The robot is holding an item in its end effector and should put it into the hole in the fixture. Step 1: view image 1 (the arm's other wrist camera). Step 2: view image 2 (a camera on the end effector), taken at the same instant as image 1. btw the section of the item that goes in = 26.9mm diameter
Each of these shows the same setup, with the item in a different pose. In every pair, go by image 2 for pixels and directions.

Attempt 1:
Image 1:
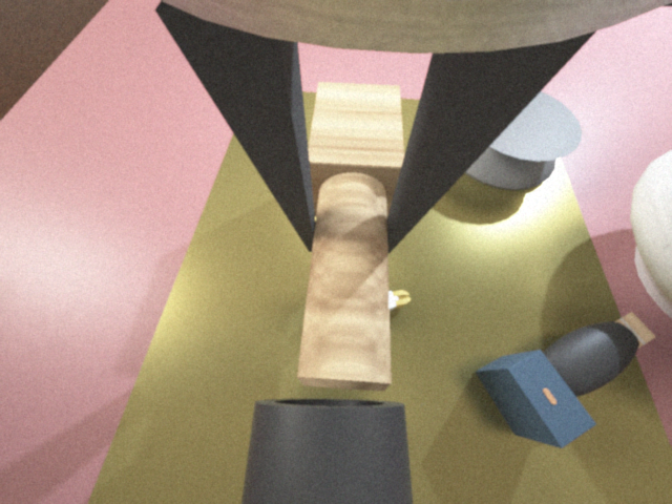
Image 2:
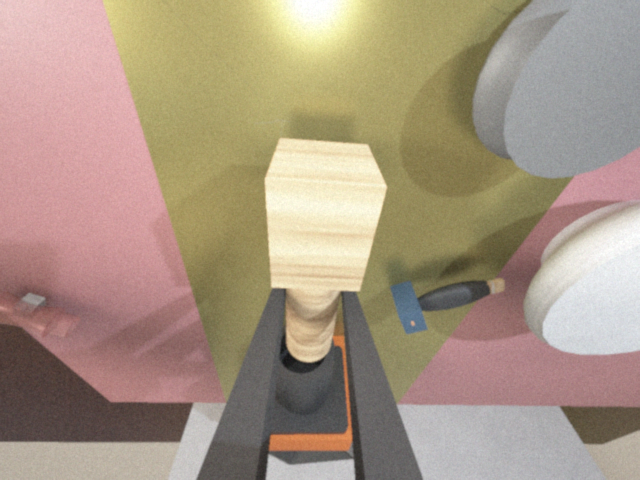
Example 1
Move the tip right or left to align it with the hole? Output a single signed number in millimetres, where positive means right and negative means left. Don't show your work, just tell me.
-3.9

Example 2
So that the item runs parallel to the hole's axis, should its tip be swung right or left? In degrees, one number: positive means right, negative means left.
3

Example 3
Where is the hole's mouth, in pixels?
x=302, y=347

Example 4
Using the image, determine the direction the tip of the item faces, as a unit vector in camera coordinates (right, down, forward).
[-0.08, 0.79, 0.61]

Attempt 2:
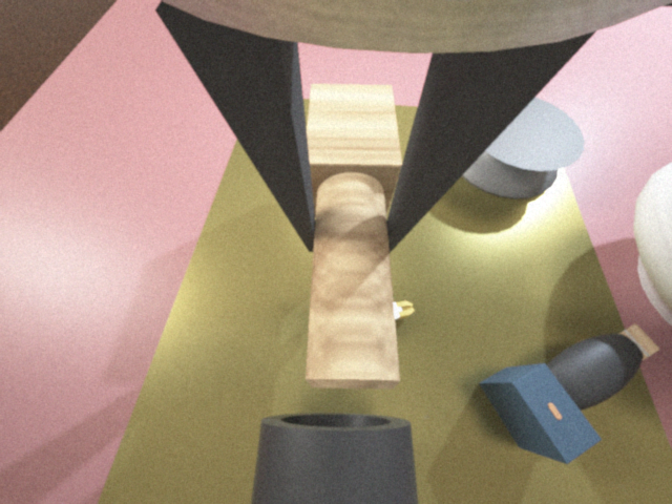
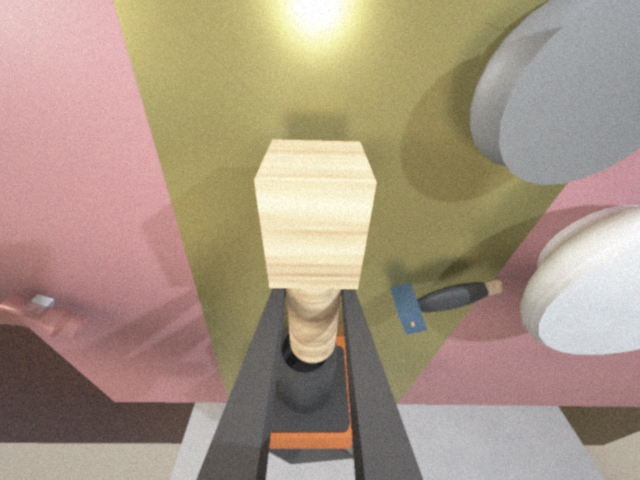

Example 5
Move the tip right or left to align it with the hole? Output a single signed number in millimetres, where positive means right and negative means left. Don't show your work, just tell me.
-4.5

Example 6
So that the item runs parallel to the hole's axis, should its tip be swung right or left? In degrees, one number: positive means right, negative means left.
0

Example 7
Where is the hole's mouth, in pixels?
x=305, y=348

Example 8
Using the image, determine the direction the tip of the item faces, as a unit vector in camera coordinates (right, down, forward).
[-0.03, 0.79, 0.61]

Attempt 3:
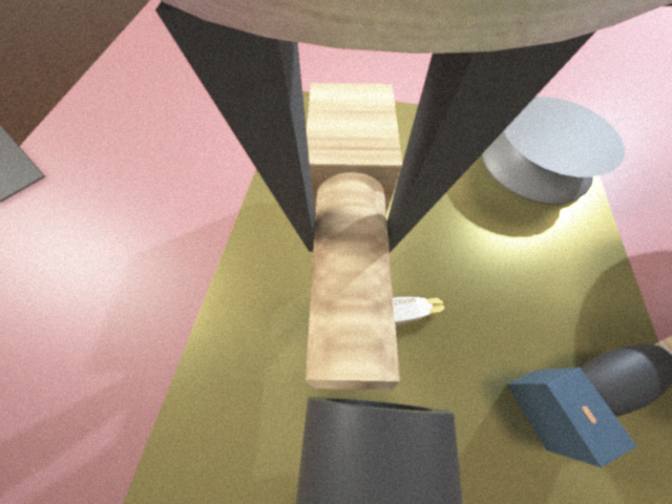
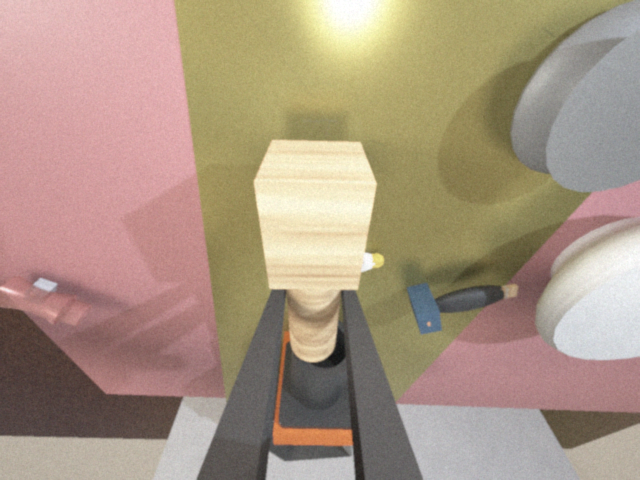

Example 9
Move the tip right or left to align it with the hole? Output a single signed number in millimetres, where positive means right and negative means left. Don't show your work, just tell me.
7.1

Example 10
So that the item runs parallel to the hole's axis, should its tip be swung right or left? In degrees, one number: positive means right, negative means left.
-4

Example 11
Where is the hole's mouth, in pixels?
x=324, y=343

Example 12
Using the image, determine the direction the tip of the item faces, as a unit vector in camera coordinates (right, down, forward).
[-0.03, 0.79, 0.62]

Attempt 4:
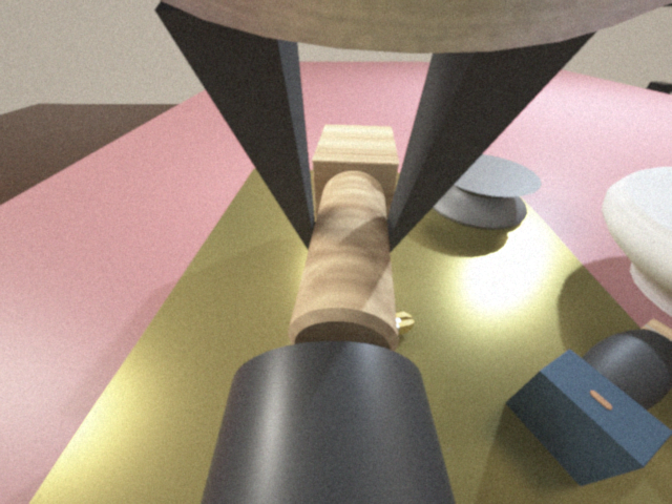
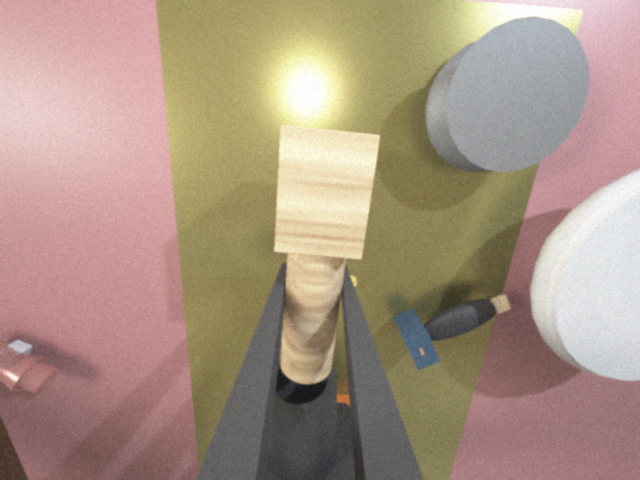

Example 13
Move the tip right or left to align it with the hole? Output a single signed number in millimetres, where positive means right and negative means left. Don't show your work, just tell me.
-3.3

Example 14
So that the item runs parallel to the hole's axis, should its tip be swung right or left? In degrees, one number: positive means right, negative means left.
7

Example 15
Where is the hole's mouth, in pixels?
x=300, y=379

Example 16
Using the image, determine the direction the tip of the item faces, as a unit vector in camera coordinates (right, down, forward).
[-0.10, 0.96, 0.27]

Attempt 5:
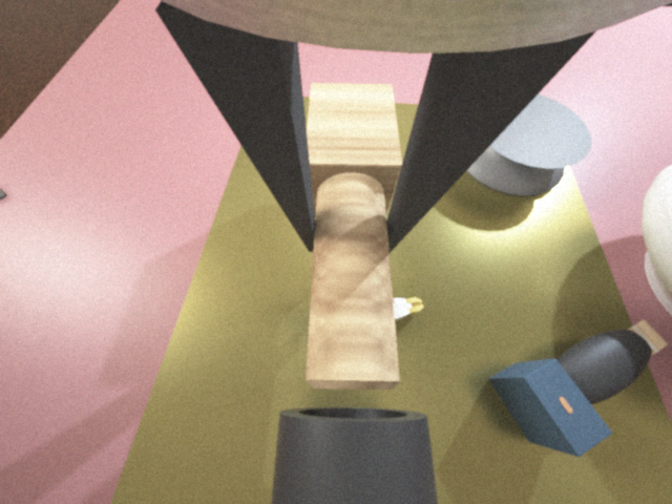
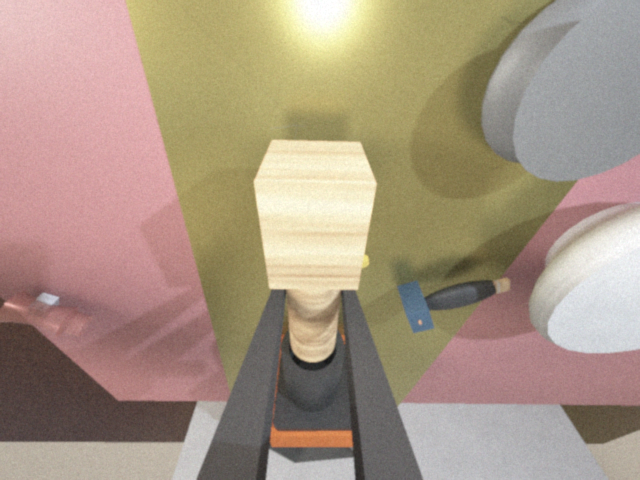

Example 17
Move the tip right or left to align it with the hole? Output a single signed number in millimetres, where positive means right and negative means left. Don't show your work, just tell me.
0.0

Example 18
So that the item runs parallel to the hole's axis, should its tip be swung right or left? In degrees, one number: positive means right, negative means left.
0

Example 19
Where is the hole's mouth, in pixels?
x=312, y=346

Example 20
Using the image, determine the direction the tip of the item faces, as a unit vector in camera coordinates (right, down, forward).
[-0.03, 0.79, 0.62]

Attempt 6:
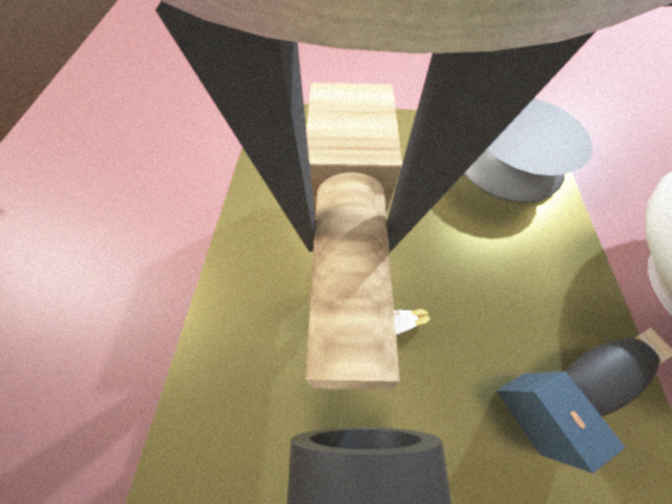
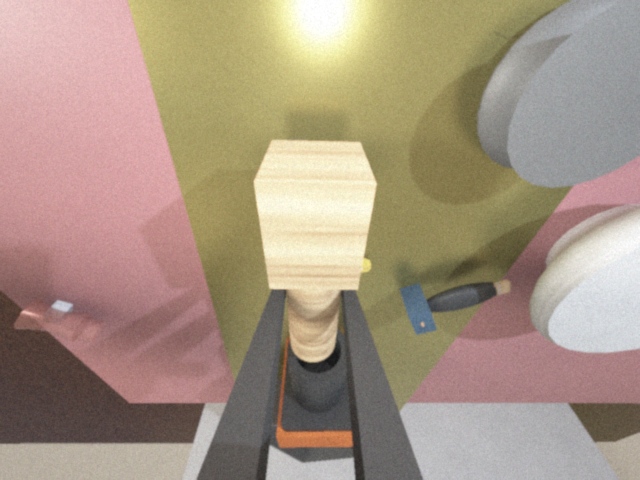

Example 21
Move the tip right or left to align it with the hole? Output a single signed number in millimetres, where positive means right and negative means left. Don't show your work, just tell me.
3.0

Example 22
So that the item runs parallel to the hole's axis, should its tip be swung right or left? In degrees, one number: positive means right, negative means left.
1

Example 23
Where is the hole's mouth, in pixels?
x=317, y=349

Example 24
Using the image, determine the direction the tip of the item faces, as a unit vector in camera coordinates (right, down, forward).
[-0.03, 0.79, 0.62]
